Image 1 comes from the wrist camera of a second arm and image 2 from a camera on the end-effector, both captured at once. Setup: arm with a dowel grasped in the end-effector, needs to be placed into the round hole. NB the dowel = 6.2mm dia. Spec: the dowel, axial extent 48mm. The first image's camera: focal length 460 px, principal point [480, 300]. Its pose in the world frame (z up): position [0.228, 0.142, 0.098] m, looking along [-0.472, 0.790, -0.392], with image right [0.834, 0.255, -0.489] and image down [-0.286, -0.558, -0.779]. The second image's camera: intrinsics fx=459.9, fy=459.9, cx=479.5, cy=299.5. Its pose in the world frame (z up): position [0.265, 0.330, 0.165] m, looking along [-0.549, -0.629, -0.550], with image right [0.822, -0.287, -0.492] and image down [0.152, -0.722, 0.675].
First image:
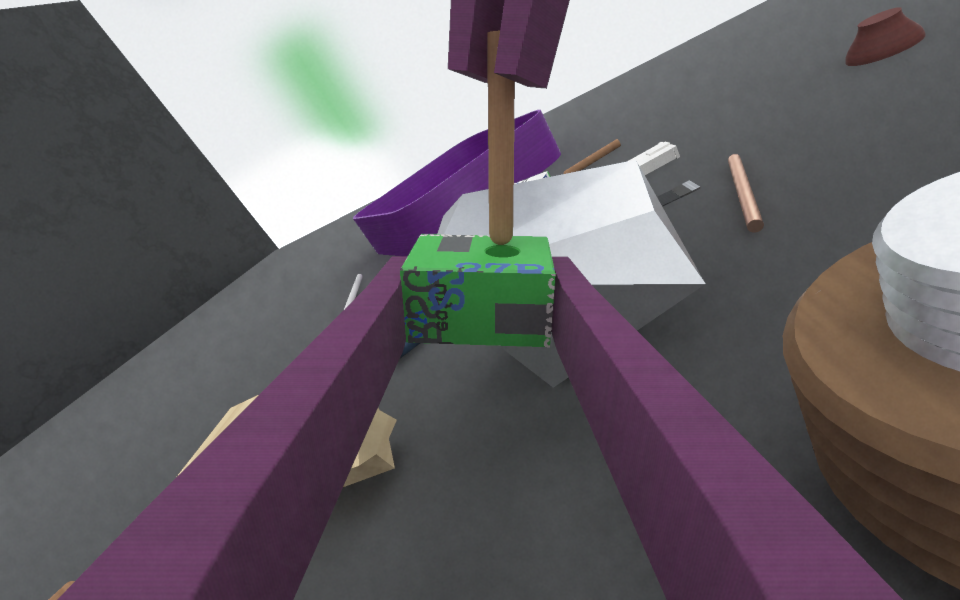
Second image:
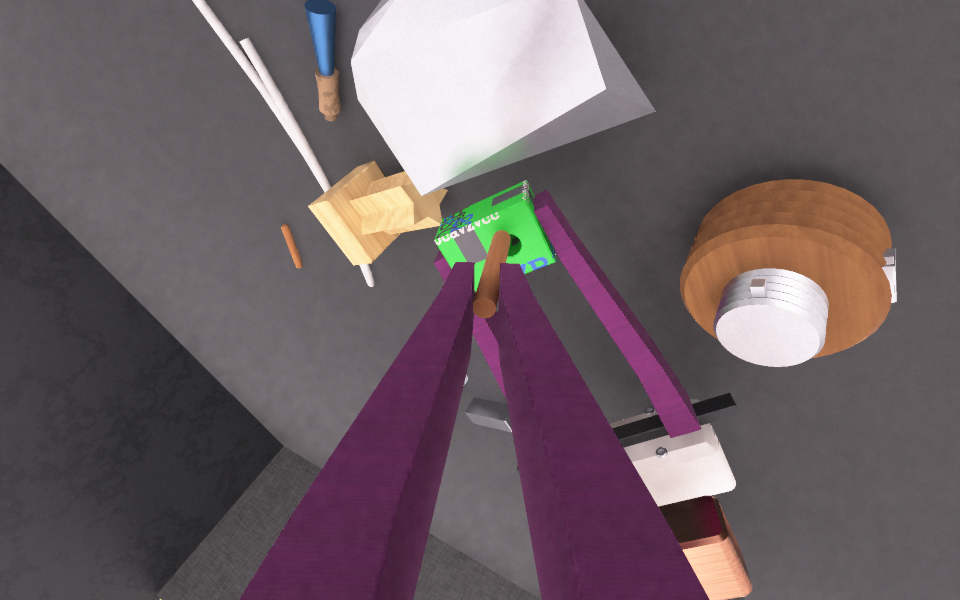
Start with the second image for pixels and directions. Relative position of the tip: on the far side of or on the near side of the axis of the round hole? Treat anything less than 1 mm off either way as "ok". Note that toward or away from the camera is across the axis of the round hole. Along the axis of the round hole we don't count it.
Near side
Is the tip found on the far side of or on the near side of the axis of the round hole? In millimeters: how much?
4 mm to the near side
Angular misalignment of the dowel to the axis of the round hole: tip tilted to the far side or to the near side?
Far side
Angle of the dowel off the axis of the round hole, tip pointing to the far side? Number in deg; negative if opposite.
3
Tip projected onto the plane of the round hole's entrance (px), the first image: [501, 245]
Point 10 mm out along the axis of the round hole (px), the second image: [507, 259]
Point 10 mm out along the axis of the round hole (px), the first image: [503, 211]
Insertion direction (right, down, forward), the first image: [0.00, 0.90, 0.44]
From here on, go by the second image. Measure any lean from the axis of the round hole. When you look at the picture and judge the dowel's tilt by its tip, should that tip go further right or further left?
The tip should go further left.
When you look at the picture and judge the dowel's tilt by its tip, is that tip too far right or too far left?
The tip is too far right.
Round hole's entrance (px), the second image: [509, 245]
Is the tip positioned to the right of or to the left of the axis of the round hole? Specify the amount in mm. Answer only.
3 mm left
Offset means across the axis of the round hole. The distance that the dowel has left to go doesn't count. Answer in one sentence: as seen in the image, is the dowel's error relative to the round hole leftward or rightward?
Its error is leftward.
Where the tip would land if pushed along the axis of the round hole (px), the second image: [502, 235]
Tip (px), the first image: [501, 244]
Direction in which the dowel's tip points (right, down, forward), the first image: [0.02, 0.93, 0.38]
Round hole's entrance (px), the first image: [502, 250]
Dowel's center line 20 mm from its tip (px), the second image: [495, 261]
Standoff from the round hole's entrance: 0 mm
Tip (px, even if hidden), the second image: [502, 235]
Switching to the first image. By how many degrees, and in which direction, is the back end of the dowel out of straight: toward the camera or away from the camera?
4°, away from the camera
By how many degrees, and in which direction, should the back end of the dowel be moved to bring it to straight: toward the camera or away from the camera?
4°, toward the camera
